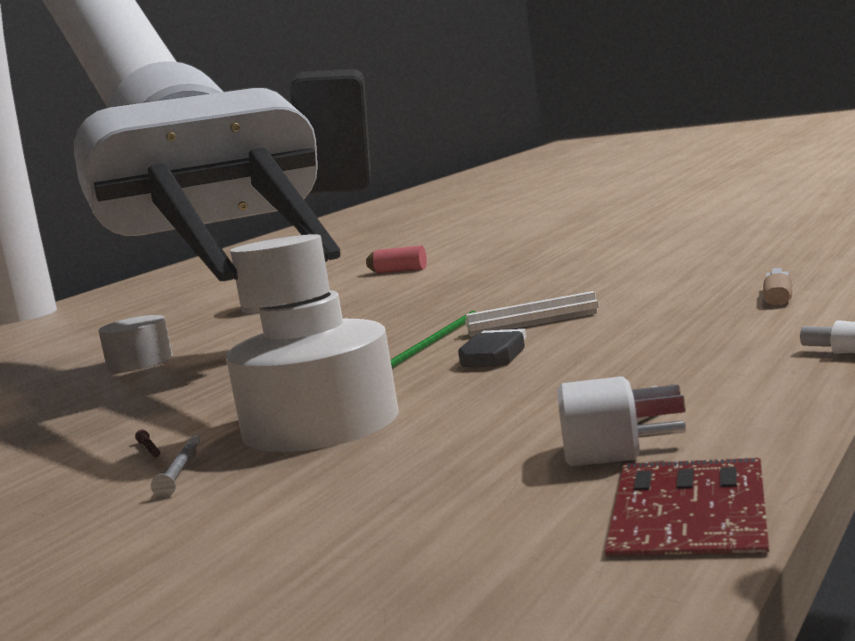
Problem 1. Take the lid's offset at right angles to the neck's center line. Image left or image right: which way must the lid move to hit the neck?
Image right

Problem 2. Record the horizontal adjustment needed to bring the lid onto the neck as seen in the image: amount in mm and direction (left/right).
5.5 mm right

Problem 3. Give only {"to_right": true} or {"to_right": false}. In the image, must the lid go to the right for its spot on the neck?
{"to_right": true}

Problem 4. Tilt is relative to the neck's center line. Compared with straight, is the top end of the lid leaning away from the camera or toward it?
Away

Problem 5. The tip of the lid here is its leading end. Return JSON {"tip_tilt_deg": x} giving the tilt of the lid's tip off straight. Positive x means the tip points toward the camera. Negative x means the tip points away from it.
{"tip_tilt_deg": 2}
